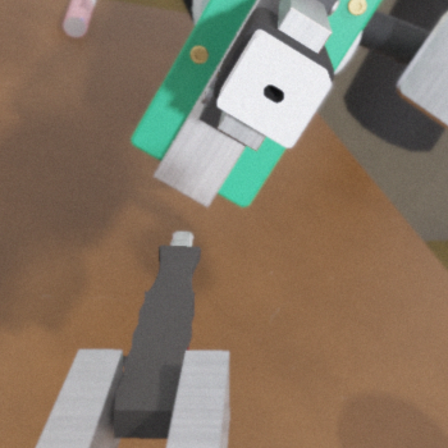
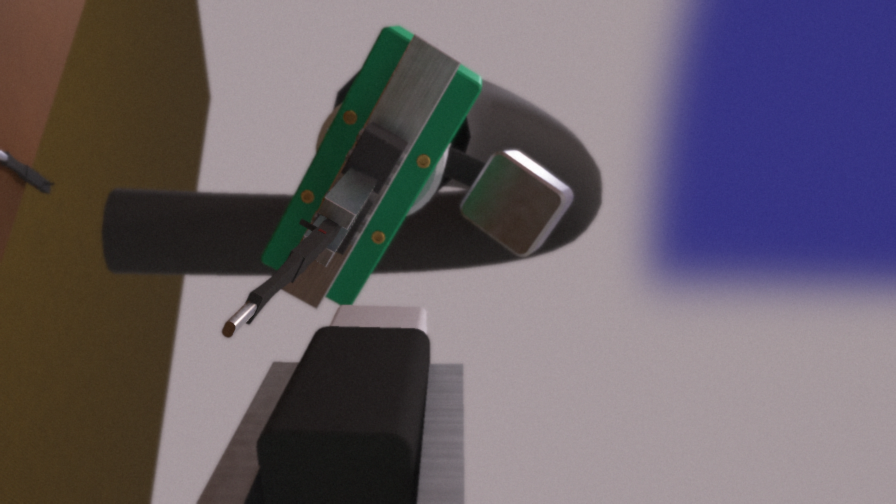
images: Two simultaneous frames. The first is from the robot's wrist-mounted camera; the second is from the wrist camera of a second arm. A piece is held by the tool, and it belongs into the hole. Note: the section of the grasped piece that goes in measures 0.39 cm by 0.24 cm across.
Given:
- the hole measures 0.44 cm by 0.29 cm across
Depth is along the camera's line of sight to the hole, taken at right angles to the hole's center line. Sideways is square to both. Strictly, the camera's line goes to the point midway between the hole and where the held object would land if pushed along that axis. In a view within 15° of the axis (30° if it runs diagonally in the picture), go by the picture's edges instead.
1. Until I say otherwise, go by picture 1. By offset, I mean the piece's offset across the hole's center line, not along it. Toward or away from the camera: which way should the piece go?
Toward the camera
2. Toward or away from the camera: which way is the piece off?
Away from the camera
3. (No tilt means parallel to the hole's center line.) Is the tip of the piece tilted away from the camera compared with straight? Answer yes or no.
yes
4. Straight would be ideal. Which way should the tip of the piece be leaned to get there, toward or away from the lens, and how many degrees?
Toward the lens, 4.7°
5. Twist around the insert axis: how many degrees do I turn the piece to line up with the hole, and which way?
28.5°, clockwise
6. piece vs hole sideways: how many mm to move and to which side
12 mm, right
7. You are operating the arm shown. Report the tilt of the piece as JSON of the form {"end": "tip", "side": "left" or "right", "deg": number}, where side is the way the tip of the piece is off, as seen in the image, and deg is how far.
{"end": "tip", "side": "left", "deg": 1.8}
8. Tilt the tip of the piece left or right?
Right
